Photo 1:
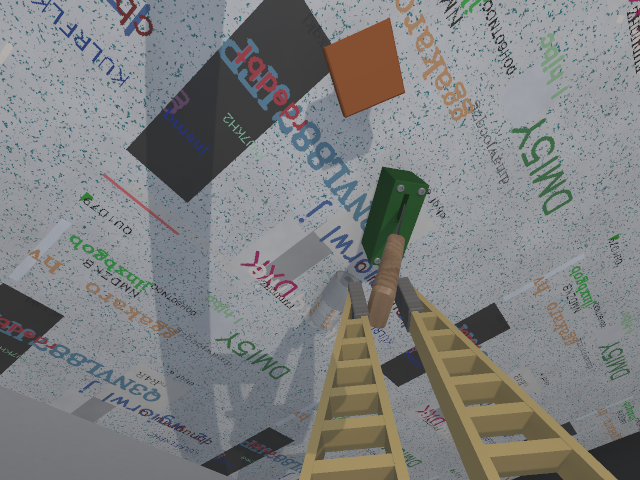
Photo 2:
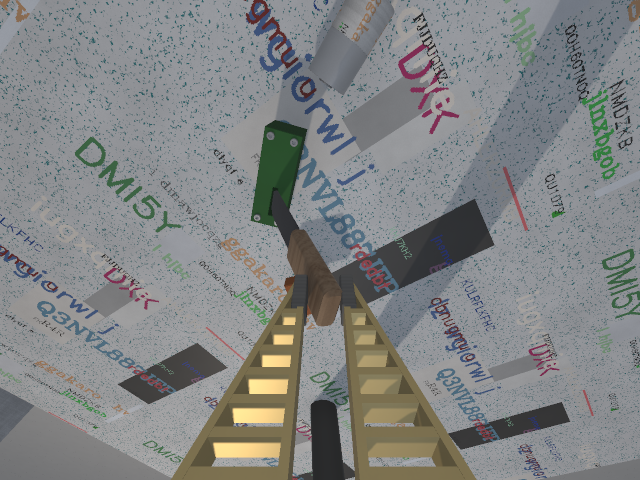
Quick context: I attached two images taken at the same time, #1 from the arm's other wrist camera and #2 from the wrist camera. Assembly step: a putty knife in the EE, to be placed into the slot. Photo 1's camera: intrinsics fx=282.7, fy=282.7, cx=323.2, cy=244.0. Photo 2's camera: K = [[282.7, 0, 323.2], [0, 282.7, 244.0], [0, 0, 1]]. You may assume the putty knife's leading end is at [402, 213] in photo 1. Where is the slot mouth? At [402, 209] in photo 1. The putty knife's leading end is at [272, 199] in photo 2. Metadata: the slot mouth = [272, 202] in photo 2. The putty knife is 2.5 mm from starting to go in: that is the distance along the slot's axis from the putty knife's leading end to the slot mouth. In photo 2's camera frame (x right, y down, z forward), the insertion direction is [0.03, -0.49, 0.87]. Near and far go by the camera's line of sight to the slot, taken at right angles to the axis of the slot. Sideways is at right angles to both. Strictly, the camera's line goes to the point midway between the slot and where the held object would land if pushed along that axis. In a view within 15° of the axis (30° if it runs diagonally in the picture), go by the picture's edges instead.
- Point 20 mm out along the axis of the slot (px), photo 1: [410, 218]
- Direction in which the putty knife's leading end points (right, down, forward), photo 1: [0.32, -0.42, 0.85]
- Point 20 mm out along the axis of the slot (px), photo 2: [268, 211]
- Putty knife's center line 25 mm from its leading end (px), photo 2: [279, 213]
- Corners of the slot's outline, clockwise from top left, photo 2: [272, 187], [278, 188], [272, 216], [267, 215]
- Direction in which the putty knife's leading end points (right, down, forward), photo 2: [-0.35, -0.54, 0.77]
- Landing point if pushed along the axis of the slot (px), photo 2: [273, 198]
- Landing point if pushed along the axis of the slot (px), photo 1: [401, 212]
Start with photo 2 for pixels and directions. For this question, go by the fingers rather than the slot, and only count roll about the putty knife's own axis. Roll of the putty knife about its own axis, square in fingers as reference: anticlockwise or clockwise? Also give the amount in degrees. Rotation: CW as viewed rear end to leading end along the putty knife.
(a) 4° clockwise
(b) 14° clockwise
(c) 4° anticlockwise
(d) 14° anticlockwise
b
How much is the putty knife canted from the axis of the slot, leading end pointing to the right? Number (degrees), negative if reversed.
-22
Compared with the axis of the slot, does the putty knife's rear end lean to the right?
Yes
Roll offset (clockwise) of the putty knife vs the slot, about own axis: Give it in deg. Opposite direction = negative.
-2
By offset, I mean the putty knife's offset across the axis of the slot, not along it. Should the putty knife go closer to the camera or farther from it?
Farther
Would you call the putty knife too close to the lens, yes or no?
Yes
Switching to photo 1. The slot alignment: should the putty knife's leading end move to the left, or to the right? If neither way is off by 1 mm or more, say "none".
Right
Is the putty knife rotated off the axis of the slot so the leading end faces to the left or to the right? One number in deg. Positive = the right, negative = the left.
15
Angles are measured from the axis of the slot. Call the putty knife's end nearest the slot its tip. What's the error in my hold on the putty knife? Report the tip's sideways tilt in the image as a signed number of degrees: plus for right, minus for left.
15°
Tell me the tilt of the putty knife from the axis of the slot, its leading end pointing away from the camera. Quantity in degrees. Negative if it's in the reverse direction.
18
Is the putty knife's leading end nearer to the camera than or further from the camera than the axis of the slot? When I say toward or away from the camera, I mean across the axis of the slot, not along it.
Further
